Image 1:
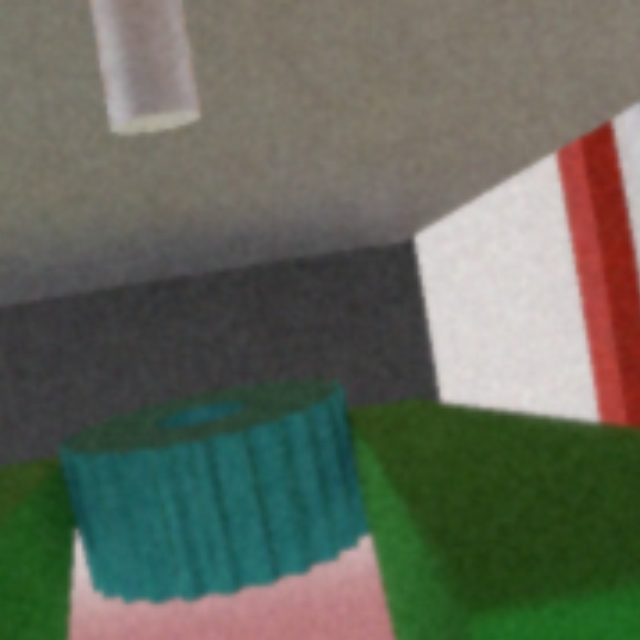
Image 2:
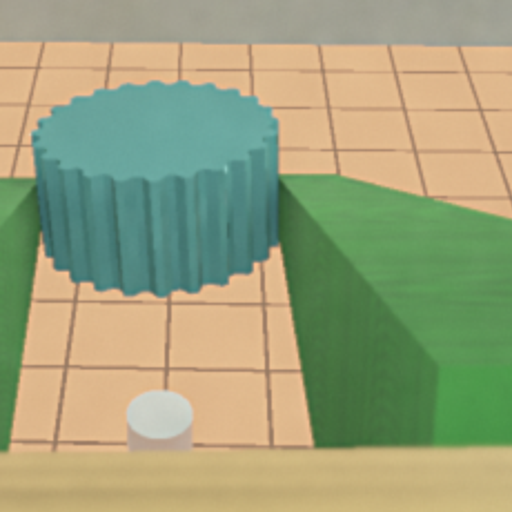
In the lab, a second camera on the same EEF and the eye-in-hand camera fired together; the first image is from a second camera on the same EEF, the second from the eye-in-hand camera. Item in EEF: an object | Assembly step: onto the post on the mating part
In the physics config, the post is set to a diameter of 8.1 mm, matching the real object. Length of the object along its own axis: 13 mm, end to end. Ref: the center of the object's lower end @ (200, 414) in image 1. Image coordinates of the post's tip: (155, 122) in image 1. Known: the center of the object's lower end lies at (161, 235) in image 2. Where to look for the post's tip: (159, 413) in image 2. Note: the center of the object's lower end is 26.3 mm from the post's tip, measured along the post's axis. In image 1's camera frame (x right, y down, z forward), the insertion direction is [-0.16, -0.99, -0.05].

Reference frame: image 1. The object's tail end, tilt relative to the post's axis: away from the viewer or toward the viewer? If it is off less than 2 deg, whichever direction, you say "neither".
Away
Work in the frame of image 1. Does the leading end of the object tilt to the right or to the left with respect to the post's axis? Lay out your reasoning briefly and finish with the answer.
Leading end at (200, 414)
10 mm back along its center line: (223, 521)
If it were straight, that would be at (218, 525)
The difference has a component of 6.1 px to the right
At about 11.13 px/mm, that's 6.1 / 11.13 = 0.5 mm
Its tail end leans asin(0.5 / 10) = 3° that way, so its leading end points to the left
So: Left
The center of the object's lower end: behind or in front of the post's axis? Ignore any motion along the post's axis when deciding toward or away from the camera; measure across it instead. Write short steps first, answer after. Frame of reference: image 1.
Image 1: leading end at (200, 414), post at (155, 122)
Image 2: leading end at (161, 235), post at (159, 413)
Let g be the gap along the axis, d the offset away from image 1's camera, and s the offset to the right in image 1
s ≈ -0.3 mm
In image 1 it looks 26.1 mm out along the axis: 0.98 g + 0.19 d = 26.1
In image 2 it looks 19.3 mm out along the axis: 0.7 g + 0.72 d + 0.04 s = 19.3
Solving: g = 26.4 mm, d = 1.1 mm
So: Behind
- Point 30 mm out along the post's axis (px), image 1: (210, 456)
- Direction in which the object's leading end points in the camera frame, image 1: [-0.21, -0.96, -0.20]
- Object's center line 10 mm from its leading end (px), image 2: (156, 152)
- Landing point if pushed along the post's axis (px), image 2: (162, 405)
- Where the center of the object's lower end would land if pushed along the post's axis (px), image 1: (152, 126)
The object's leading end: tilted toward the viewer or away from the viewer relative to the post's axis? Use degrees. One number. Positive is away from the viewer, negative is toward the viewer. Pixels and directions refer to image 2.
-8
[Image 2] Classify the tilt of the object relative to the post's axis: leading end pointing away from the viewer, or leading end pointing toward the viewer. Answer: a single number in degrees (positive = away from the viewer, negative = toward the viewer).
-8
